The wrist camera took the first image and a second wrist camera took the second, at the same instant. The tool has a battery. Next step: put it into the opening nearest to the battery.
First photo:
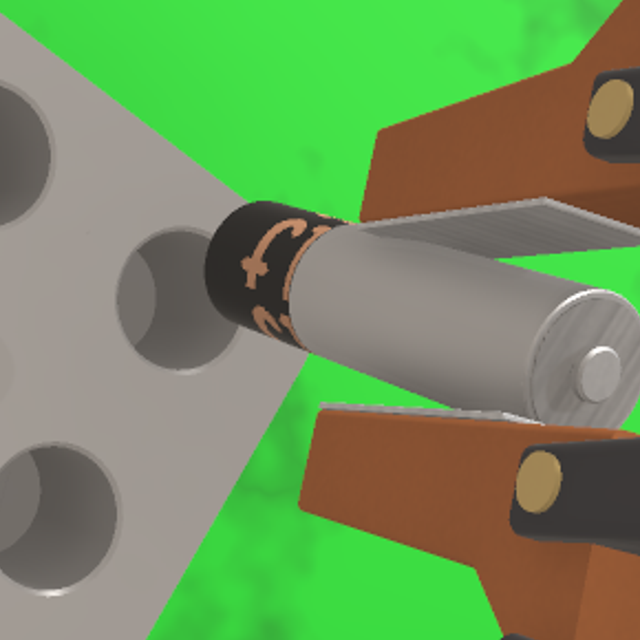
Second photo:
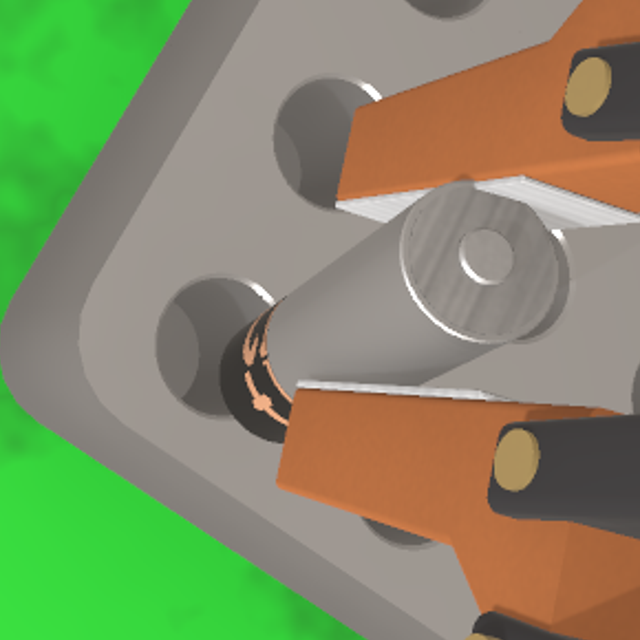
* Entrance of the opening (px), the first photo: (183, 300)
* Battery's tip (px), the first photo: (256, 263)
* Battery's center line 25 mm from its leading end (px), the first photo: (401, 310)
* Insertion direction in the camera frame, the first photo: [-0.35, 0.02, 0.94]
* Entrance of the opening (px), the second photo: (223, 346)
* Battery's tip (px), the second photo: (279, 380)
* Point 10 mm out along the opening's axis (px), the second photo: (260, 343)
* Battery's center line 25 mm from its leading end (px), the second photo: (366, 328)
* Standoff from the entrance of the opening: 16.4 mm
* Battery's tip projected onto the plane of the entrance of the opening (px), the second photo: (217, 382)
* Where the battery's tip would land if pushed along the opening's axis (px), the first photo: (191, 264)
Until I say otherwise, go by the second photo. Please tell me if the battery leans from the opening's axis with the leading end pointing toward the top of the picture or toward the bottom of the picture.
Down
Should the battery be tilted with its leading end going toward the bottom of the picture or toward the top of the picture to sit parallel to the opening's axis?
Up
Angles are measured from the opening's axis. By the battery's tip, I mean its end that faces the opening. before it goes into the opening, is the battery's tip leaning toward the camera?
no
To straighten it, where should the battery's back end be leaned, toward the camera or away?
It should be leaned away from the camera.
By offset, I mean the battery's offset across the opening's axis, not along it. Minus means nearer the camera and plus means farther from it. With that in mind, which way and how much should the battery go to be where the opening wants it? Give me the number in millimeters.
+1.2 mm
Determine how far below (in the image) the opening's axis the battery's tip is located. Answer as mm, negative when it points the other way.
4.3
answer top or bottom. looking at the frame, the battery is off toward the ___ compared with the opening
bottom
